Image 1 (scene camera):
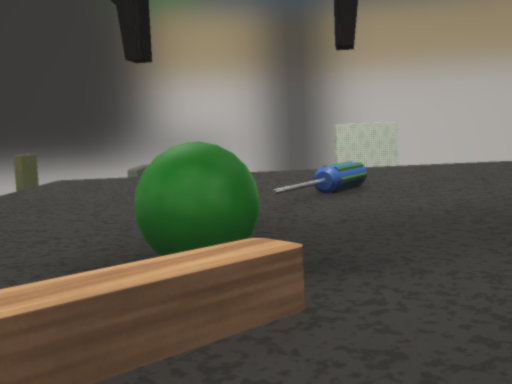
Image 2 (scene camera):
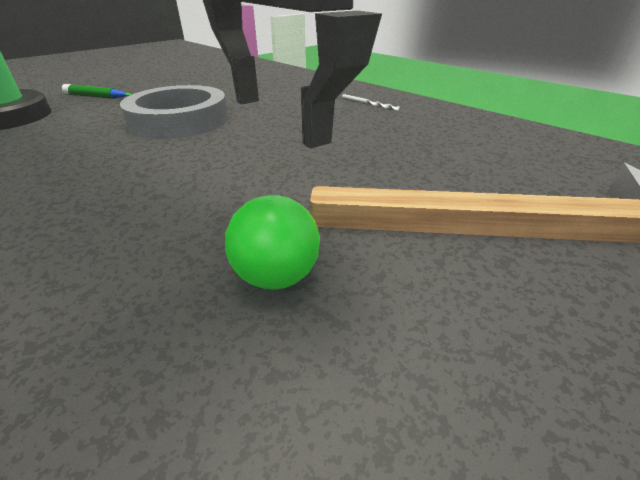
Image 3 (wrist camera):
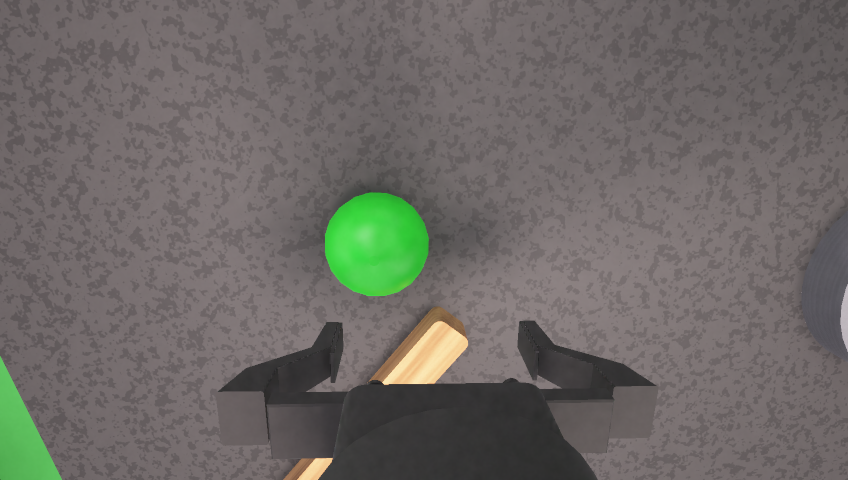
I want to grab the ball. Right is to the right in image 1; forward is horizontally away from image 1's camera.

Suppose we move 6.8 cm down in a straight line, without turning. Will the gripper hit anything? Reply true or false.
true
